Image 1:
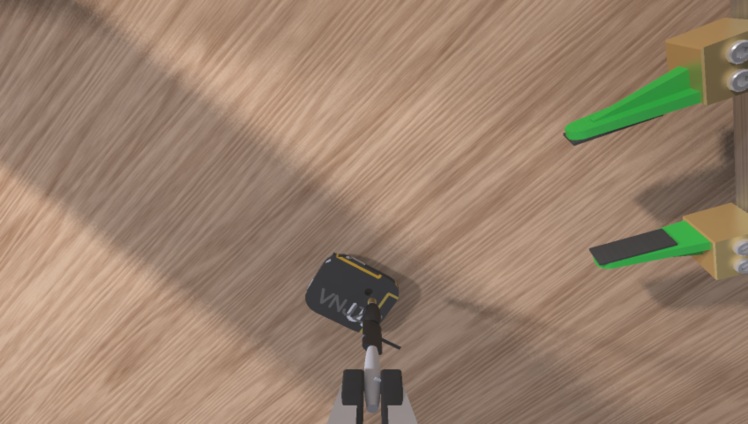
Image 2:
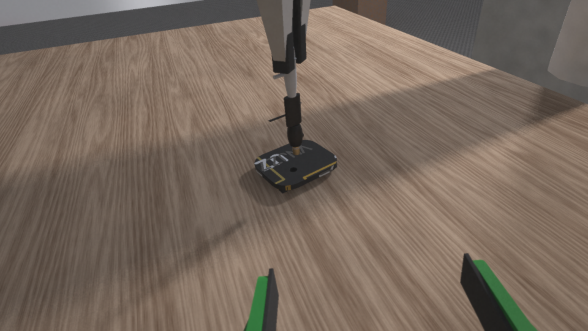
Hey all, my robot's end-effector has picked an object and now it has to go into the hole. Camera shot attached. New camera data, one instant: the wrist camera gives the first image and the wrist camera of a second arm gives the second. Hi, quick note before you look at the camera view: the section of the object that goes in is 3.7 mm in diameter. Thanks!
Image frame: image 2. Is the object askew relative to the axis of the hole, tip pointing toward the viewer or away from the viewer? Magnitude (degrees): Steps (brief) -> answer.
Tip at (296, 153)
30 mm back along its center line: (292, 98)
If it were straight, that would be at (292, 98)
The difference has a component of 0.0 px away from the viewer
At about 0.91 px/mm, that's 0.0 / 0.91 = 0.0 mm
Its back end leans asin(0.0 / 30) = 0° that way
So: 0 deg

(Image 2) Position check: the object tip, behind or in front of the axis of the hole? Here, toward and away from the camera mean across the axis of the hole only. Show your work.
Image 2: tip at (296, 153), hole at (293, 169)
Image 1: tip at (372, 300), hole at (368, 292)
Let g be the gap along the axis, d the offset away from image 2's camera, and s the offset to the right in image 2
s ≈ 2.3 mm
In image 2 it looks 8.0 mm out along the axis: 0.82 g + 0.58 d = 8.0
In image 1 it looks 1.5 mm across the axis (right is positive): -0.89 d - 0.46 s = 1.5
Solving: g = 11.8 mm, d = -2.9 mm
So: In front
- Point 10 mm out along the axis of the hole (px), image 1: (368, 304)
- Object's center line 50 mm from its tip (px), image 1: (372, 389)
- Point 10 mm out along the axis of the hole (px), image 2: (291, 153)
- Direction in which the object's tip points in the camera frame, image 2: [0.07, 0.81, 0.58]
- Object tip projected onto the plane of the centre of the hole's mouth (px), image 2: (297, 172)
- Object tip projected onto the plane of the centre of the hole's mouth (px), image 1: (372, 286)
